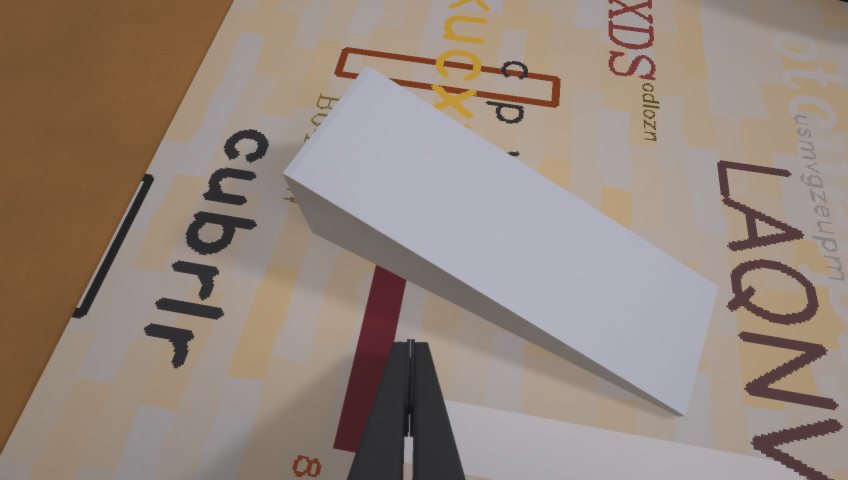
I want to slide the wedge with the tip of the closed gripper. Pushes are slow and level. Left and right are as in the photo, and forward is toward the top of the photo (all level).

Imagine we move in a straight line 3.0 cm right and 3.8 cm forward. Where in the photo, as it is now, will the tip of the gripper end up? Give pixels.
(520, 215)

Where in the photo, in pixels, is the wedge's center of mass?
(464, 221)

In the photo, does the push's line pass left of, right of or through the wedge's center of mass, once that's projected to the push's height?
Right of it

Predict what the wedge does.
It slides, and turns counterclockwise by about 40° (seen from above).

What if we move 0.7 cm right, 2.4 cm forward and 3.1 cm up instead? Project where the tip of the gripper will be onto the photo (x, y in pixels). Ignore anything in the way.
(442, 205)

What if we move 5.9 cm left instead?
(168, 353)
